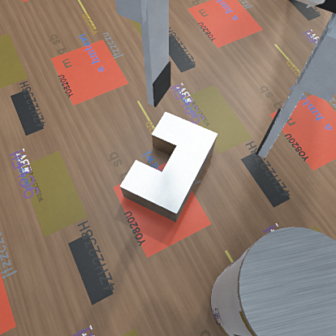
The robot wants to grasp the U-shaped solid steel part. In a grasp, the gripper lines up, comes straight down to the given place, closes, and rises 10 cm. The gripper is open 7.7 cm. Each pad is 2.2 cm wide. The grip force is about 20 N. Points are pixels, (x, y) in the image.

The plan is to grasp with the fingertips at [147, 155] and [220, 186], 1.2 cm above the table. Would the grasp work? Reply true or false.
true
